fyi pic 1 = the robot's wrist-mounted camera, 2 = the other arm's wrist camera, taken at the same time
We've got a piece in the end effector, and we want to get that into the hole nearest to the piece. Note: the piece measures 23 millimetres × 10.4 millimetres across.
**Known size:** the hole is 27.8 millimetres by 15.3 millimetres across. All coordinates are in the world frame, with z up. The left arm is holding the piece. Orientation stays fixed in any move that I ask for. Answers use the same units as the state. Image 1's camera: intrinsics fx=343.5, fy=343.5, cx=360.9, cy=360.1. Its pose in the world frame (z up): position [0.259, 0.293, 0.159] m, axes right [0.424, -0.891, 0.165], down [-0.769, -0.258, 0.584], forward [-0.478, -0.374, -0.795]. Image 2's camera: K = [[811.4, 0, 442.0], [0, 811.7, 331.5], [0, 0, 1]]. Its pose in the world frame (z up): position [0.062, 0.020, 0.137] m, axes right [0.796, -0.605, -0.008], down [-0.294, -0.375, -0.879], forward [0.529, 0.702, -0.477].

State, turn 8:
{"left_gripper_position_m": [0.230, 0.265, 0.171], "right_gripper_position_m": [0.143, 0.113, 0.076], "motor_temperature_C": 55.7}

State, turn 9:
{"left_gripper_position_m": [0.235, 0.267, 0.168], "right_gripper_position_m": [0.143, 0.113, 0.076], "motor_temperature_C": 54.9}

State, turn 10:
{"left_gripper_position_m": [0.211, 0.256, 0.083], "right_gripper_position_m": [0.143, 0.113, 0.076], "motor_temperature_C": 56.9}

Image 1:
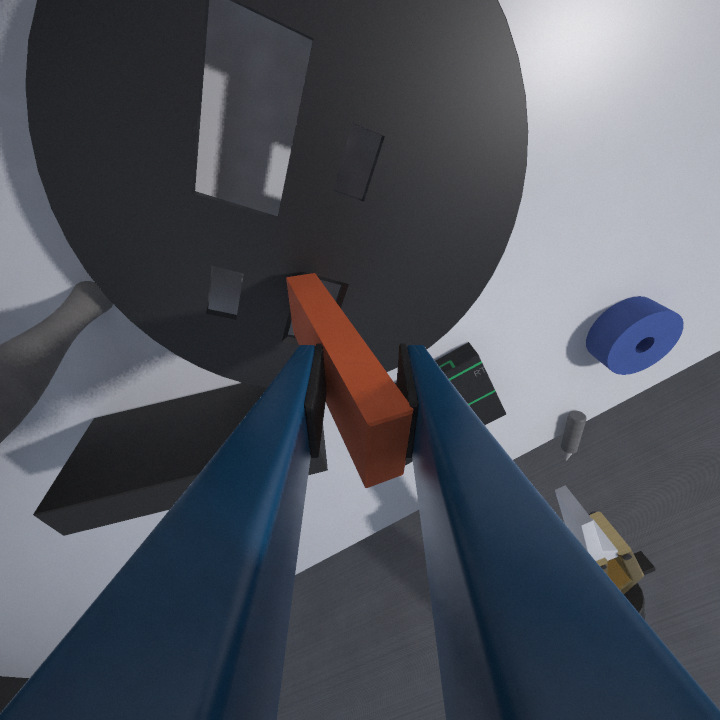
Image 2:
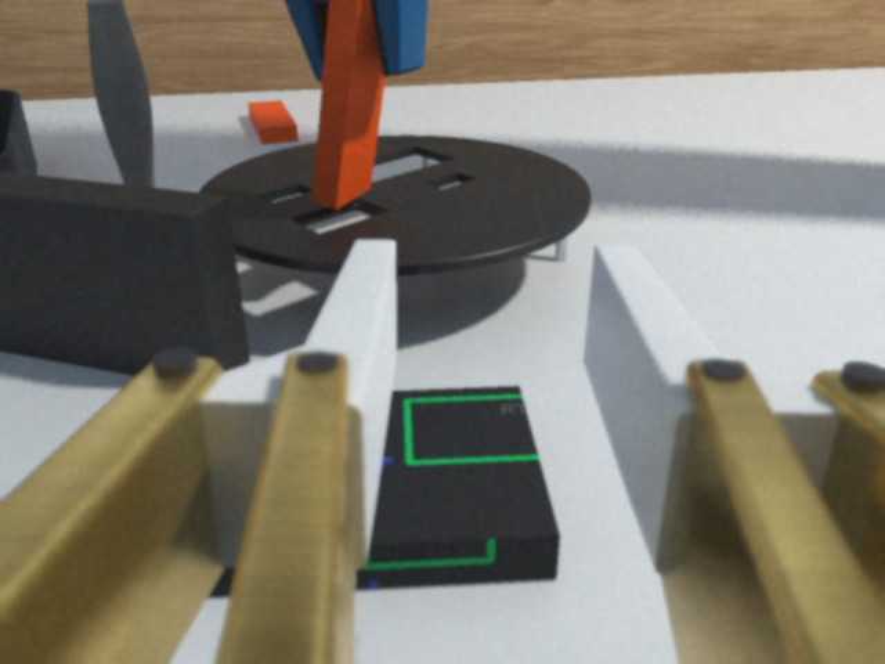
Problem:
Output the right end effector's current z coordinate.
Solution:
0.076 m
